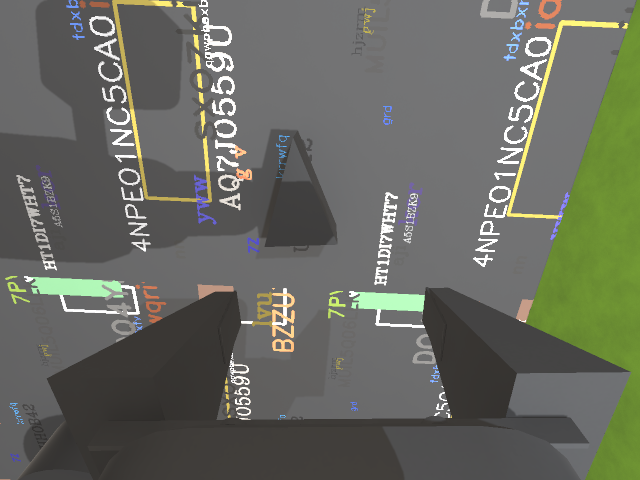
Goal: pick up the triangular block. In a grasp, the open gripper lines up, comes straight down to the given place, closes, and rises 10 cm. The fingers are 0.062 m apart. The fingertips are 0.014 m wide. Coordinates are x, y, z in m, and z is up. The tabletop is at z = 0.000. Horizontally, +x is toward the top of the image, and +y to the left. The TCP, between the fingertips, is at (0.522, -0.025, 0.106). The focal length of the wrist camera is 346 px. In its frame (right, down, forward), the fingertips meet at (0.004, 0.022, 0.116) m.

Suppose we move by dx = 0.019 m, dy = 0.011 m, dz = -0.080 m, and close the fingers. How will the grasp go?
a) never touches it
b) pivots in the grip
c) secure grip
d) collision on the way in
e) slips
c
